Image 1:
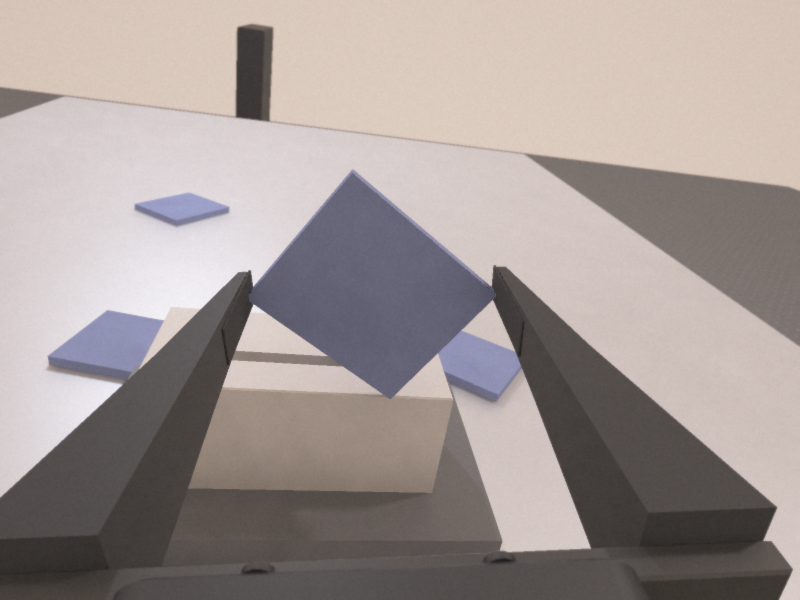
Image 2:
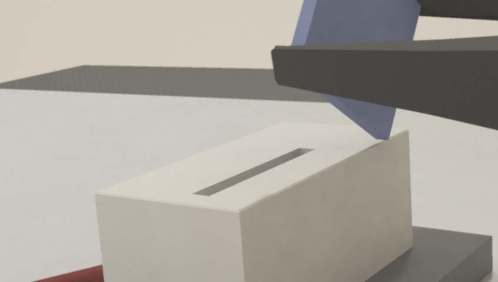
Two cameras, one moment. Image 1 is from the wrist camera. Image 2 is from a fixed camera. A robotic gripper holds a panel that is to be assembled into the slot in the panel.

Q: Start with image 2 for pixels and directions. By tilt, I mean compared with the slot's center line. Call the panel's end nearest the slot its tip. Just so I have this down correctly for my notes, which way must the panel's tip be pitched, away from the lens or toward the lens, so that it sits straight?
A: Away
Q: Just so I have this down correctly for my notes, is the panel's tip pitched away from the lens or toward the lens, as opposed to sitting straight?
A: Toward
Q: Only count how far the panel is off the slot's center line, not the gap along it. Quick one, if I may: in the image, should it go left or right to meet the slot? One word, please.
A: left
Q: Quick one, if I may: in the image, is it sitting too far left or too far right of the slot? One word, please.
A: right
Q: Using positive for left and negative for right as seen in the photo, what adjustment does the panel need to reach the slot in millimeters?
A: +28 mm
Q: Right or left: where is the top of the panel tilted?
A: right
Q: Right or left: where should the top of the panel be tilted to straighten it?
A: left
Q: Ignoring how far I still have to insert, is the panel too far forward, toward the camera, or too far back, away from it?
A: It's too far back.
